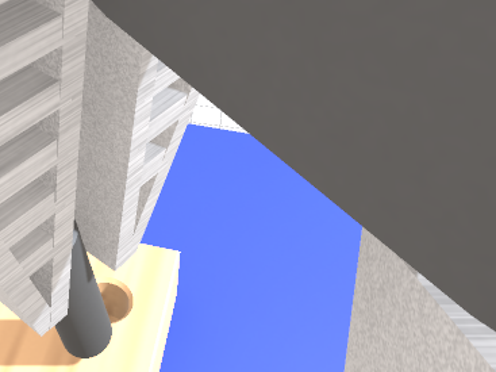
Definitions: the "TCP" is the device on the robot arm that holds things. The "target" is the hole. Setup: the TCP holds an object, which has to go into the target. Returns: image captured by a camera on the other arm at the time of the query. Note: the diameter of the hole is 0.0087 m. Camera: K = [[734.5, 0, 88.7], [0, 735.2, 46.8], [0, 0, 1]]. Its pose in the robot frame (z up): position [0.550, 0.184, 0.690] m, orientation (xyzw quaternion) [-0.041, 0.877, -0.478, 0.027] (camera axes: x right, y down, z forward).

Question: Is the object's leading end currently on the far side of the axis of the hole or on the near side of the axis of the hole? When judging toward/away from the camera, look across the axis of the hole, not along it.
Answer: near side

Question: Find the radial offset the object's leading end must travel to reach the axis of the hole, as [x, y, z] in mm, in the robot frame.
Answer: [-2.1, -9.2, 0.0]

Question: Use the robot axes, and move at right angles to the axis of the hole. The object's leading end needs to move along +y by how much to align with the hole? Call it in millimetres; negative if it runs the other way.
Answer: -9.2

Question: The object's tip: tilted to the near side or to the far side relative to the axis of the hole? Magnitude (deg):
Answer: far side, 12°

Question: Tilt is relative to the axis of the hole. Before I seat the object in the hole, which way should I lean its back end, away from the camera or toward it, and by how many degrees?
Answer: Away from the camera, by 12 degrees.

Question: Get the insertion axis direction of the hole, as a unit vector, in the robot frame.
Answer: [0.00, 0.00, -1.00]

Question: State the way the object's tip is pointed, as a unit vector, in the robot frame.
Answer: [-0.14, -0.22, -0.97]

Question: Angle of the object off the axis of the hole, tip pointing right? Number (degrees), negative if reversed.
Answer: 9

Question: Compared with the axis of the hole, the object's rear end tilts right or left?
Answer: left
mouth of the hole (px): (104,300)
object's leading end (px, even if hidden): (87,334)
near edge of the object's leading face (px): (88,356)
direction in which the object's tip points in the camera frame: [0.17, 0.70, 0.69]
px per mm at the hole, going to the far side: 4.7
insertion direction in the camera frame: [0.01, 0.84, 0.54]
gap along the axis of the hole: 2.9 mm
